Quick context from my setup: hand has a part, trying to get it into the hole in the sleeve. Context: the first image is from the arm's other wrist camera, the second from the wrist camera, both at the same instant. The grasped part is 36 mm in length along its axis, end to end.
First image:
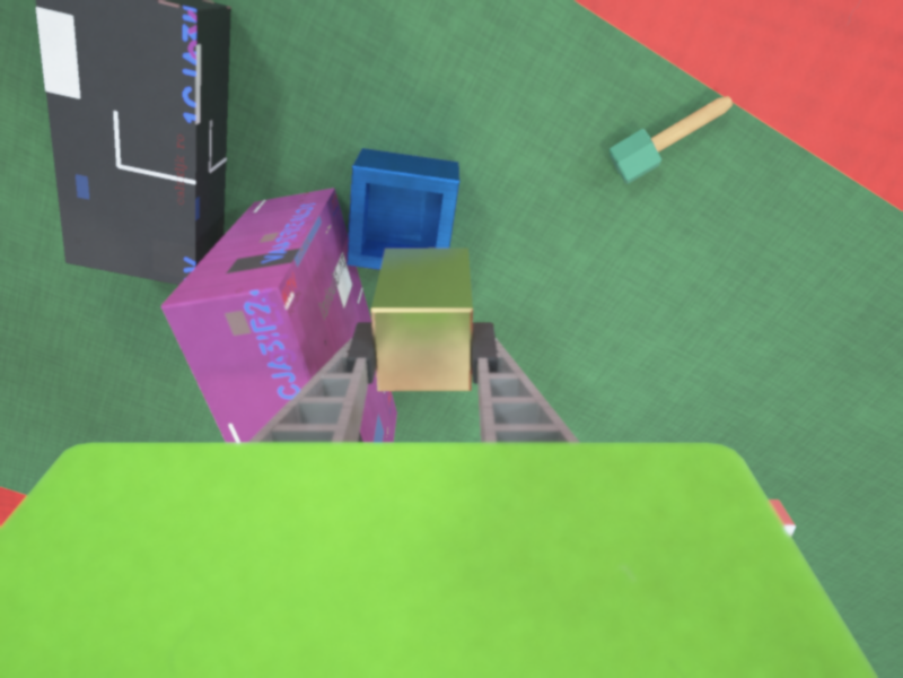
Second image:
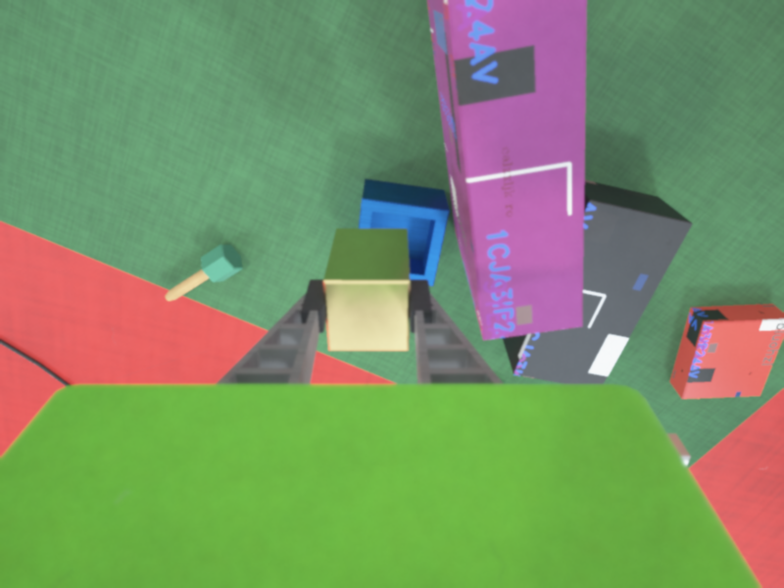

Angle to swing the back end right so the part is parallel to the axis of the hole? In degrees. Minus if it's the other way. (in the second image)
0
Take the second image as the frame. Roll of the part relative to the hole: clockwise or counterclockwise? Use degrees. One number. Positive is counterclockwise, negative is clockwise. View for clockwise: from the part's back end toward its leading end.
+8
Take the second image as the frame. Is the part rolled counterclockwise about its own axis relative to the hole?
Yes
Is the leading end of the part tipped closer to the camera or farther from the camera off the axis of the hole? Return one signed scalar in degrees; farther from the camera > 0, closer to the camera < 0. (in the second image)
0
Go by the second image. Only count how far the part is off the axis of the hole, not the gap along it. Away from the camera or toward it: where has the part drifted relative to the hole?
Toward it
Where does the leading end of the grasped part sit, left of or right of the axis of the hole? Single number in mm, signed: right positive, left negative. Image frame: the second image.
-9.3
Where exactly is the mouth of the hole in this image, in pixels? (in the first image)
[401, 225]
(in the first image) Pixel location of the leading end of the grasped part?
[427, 284]
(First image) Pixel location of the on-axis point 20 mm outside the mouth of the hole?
[396, 249]
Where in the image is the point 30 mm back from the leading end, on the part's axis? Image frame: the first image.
[424, 340]
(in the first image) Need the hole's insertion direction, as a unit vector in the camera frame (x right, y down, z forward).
[0.00, -0.51, 0.86]
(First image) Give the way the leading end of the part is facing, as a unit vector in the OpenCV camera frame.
[0.00, -0.51, 0.86]
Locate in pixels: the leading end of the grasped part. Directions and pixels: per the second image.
[372, 259]
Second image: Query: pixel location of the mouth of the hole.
[399, 244]
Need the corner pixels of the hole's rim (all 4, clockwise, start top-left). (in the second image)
[372, 211], [435, 220], [424, 275], [364, 268]
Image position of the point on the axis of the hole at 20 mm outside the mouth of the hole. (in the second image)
[400, 269]
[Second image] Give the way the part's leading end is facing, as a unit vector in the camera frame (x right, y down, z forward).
[0.00, -0.50, 0.86]
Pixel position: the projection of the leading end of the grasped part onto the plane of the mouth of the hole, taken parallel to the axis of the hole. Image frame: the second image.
[375, 226]
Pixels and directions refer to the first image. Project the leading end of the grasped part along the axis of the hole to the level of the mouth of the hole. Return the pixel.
[430, 247]
